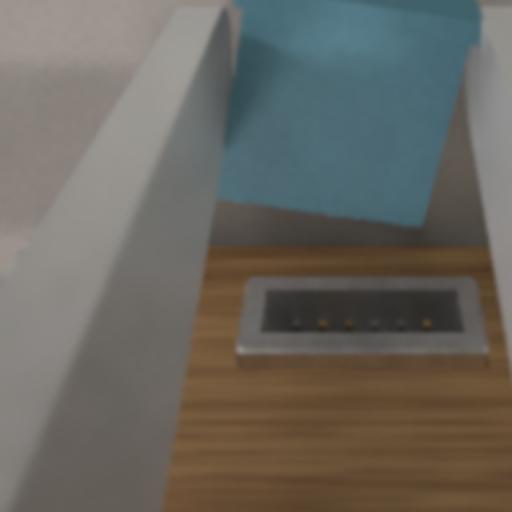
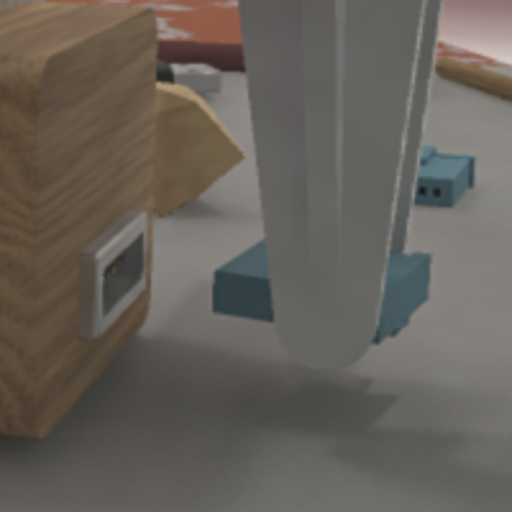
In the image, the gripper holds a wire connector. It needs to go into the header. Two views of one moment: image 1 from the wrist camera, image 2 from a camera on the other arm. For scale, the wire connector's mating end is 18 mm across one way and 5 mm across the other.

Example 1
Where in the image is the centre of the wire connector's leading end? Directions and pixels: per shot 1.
x=319, y=198
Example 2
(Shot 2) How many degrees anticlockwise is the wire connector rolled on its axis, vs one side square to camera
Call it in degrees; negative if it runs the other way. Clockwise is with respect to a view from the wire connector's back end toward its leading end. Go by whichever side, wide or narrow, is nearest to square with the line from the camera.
17.3
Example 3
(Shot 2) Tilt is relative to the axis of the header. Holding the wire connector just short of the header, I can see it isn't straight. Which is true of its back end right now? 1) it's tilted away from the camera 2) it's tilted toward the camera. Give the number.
2
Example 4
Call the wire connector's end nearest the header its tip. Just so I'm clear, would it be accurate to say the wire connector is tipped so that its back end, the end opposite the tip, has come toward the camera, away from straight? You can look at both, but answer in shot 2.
Yes
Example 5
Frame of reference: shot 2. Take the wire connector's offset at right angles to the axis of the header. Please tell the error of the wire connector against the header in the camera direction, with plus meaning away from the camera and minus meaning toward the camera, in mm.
+3.6 mm
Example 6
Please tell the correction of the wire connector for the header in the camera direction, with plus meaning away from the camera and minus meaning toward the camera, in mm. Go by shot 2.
-3.6 mm
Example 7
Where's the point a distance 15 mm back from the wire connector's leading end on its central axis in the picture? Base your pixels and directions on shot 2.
x=362, y=291
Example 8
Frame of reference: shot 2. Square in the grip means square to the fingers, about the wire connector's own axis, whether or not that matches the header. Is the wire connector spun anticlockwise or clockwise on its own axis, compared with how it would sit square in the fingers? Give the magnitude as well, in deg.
anticlockwise, 1.2°
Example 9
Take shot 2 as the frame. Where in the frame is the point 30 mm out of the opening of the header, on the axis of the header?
x=379, y=295
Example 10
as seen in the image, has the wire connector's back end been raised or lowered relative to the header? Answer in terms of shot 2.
it's been lowered.
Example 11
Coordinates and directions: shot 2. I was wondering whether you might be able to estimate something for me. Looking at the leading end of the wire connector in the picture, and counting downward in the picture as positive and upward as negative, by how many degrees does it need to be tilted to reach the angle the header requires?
+4.0°
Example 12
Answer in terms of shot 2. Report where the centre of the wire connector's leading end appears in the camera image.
x=241, y=271
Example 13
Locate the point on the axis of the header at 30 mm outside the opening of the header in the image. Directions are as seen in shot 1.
x=364, y=25
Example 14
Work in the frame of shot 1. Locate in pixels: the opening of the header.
x=362, y=310
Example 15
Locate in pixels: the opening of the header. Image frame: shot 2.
x=123, y=273
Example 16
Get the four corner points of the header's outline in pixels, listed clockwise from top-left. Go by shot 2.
x=103, y=269, x=143, y=231, x=142, y=277, x=102, y=319
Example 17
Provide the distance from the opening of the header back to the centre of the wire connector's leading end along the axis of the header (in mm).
13.2 mm
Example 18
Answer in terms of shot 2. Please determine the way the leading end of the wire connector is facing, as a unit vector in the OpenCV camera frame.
[-0.92, -0.10, 0.38]
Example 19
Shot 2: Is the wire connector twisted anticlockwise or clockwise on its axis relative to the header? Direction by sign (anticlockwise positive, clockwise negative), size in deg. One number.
1.1
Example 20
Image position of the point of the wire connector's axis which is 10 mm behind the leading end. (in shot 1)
x=339, y=100
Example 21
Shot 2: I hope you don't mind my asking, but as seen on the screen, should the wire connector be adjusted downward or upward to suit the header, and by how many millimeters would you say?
Downward, 1.4 mm
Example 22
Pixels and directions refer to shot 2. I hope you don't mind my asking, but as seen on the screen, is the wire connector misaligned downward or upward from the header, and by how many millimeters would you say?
Upward, 1.4 mm
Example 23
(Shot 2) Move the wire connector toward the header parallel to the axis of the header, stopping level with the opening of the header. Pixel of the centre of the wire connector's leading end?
x=131, y=262
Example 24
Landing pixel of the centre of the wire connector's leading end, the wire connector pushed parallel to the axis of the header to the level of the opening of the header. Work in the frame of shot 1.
x=321, y=313
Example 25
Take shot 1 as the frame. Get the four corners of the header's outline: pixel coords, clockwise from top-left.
x=265, y=289, x=457, y=289, x=464, y=333, x=260, y=333
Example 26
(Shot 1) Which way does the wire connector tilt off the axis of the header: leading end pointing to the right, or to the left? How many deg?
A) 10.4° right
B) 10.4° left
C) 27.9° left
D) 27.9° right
B
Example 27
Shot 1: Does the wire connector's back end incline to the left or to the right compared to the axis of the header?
right
